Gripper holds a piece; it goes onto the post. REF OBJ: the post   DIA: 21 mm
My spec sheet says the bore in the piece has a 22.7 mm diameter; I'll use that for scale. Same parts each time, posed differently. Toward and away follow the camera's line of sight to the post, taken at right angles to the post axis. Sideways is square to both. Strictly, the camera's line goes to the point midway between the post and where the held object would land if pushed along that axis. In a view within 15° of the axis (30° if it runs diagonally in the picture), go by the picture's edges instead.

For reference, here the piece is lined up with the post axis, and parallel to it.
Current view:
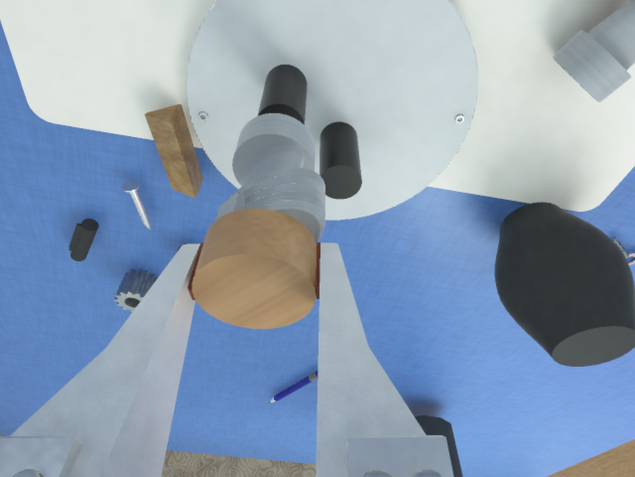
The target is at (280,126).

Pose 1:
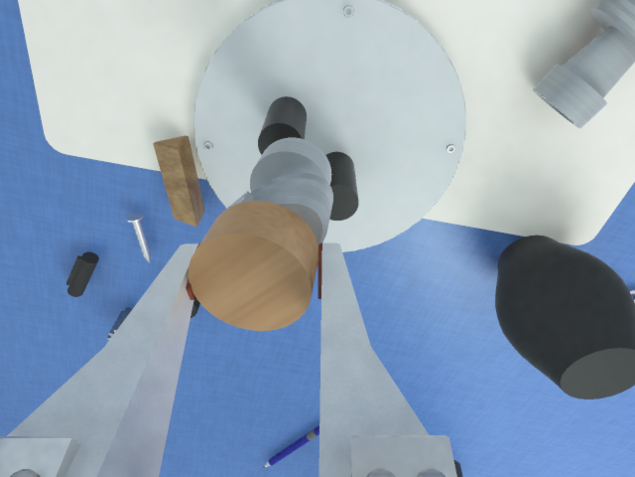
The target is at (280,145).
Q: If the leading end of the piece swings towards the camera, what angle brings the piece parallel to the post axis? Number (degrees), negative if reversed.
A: 0.4

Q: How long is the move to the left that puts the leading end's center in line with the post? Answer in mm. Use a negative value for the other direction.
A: 8.5

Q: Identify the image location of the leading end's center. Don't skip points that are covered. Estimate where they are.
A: (295,172)

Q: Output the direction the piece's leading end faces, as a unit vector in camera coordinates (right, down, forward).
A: [0.11, -0.54, 0.83]

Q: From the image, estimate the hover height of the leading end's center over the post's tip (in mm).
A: 21.4

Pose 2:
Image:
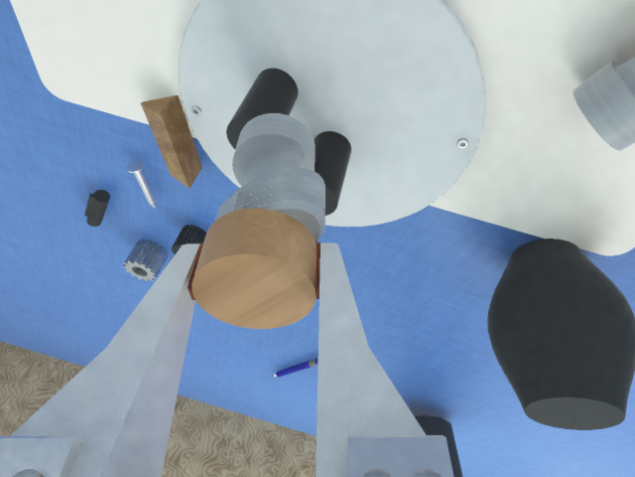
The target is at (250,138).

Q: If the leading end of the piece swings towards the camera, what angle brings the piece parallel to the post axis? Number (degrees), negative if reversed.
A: 9.5

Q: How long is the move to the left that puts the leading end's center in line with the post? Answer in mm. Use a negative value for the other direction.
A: 11.1

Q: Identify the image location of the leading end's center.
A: (277,147)

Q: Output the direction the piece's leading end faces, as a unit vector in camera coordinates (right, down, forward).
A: [0.00, -0.70, 0.71]

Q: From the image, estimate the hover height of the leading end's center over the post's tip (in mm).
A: 4.2

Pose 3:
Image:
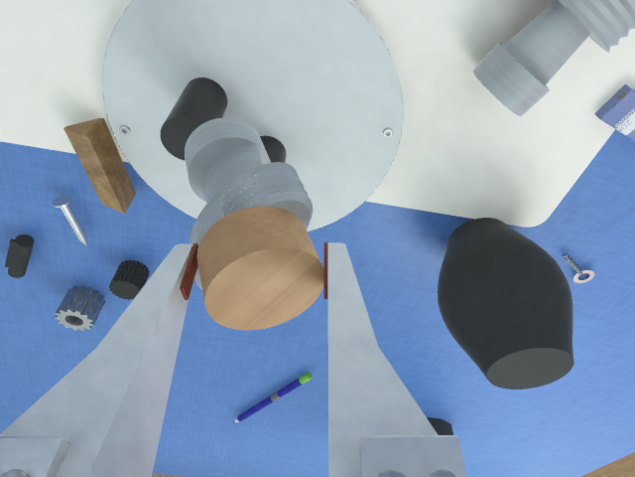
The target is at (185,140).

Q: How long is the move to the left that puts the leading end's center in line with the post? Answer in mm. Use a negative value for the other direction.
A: 16.0

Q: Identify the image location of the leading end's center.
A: (224,153)

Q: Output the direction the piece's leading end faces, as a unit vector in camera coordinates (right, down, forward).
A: [-0.33, -0.66, 0.68]

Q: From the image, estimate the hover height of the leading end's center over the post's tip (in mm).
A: 10.7

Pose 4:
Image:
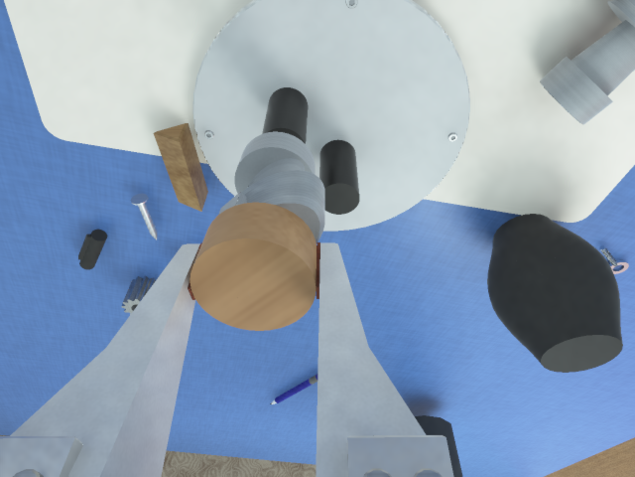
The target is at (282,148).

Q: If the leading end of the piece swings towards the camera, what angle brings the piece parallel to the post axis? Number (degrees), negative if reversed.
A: 9.0

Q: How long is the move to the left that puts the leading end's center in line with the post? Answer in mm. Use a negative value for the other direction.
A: -0.9

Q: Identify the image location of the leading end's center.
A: (278,166)

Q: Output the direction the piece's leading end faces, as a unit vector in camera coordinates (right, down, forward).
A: [0.00, -0.58, 0.81]

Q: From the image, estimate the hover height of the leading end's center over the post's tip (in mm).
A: 20.6

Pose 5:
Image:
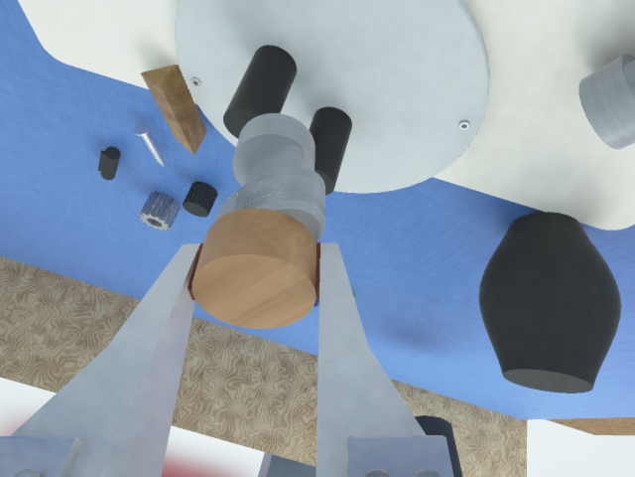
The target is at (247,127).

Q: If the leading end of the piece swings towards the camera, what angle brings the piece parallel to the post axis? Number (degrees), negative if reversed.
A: 20.4

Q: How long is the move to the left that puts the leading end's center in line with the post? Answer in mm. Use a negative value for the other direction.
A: 14.3

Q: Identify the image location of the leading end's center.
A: (277,147)

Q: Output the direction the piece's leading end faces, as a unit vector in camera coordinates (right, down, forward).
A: [0.00, -0.70, 0.71]

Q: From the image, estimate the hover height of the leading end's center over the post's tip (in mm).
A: 8.3

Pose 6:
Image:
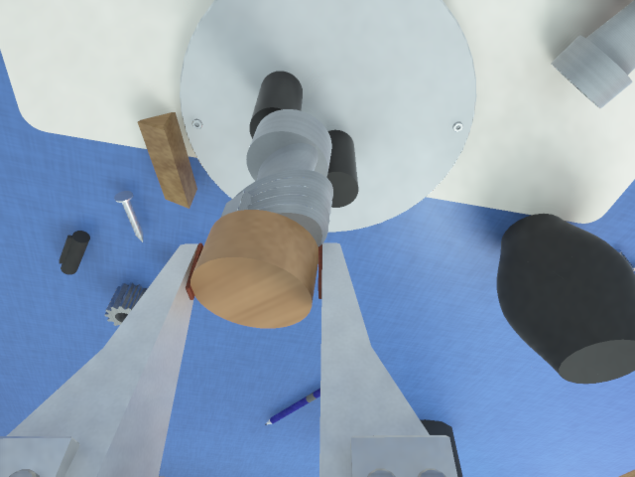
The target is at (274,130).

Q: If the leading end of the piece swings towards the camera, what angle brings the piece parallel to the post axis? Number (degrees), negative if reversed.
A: -6.2

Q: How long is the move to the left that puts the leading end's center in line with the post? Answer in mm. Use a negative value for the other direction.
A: 8.6

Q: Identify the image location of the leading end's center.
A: (293,143)

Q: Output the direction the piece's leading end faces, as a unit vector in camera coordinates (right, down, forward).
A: [0.11, -0.73, 0.68]

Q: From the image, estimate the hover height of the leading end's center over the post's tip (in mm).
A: 12.0

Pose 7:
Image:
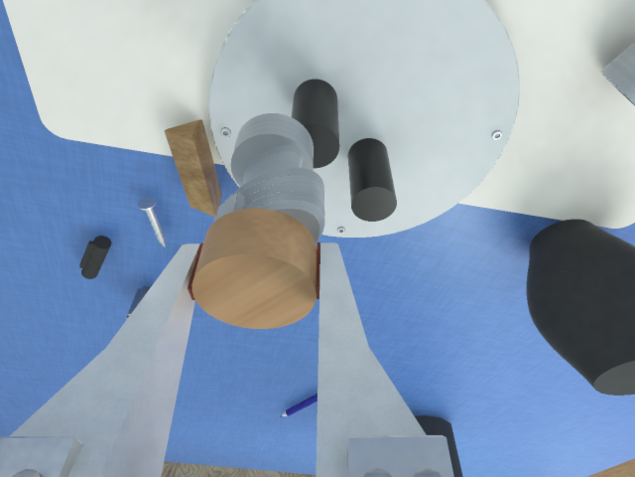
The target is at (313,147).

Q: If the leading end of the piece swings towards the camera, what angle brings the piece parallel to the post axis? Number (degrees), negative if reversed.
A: 0.1

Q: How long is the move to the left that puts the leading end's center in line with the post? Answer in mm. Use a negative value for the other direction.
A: -15.5

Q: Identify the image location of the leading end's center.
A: (275,147)

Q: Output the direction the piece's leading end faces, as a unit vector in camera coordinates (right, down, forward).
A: [-0.01, -0.70, 0.71]

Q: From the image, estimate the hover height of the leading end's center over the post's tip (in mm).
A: 0.3
